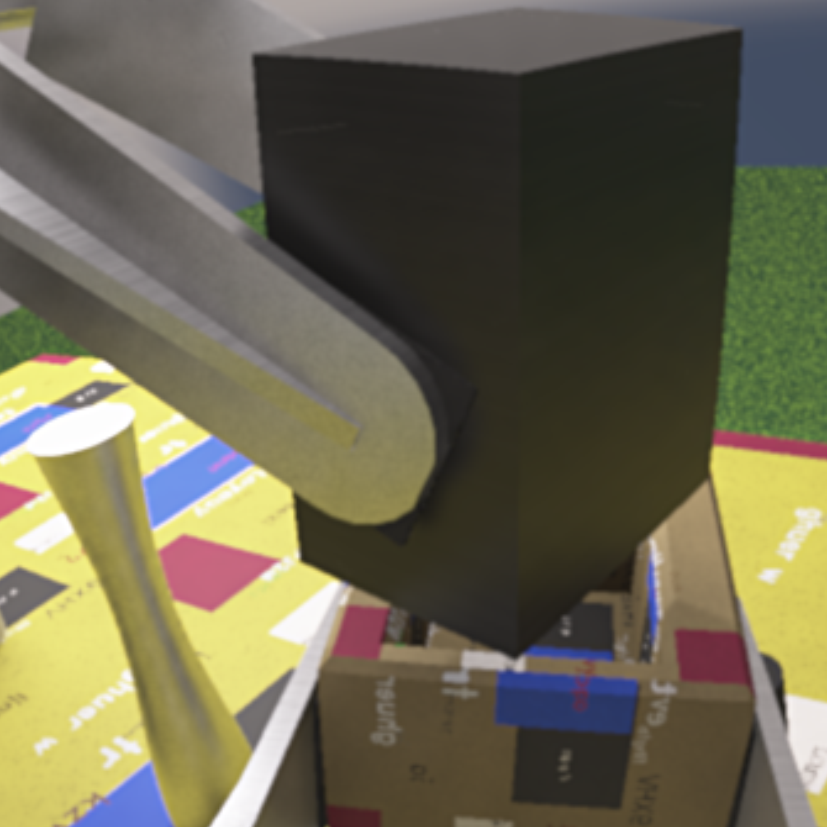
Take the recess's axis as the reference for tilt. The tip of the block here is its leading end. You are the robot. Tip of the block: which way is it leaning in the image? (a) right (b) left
a
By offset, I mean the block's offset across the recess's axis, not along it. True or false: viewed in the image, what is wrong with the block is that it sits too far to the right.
False
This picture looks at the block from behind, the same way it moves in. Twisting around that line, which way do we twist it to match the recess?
Counterclockwise.
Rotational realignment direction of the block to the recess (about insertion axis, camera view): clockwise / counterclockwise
counterclockwise
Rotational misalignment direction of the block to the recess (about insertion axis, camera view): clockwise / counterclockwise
clockwise
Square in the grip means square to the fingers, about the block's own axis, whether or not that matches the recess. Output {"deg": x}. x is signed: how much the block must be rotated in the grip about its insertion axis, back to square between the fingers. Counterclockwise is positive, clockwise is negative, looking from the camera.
{"deg": 9}
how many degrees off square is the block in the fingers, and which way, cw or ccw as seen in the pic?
9° cw
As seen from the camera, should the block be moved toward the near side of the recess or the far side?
far
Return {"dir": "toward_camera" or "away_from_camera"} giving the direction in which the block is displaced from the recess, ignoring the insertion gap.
{"dir": "toward_camera"}
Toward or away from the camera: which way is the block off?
Toward the camera
